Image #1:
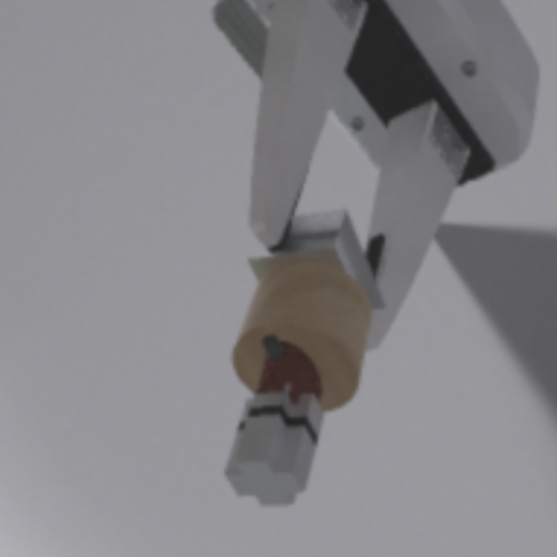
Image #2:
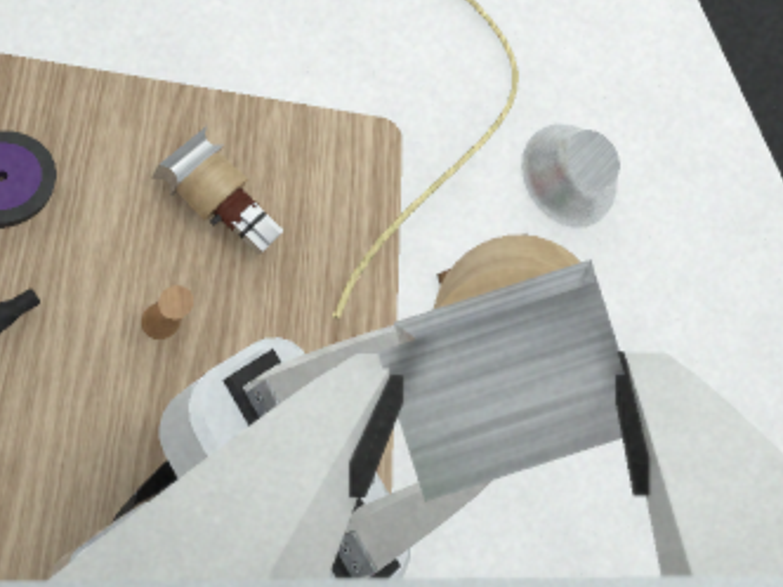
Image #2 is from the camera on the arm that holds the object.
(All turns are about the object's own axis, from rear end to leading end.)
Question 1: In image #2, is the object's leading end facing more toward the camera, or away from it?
Away
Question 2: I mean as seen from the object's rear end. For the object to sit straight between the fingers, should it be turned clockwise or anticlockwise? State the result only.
Clockwise
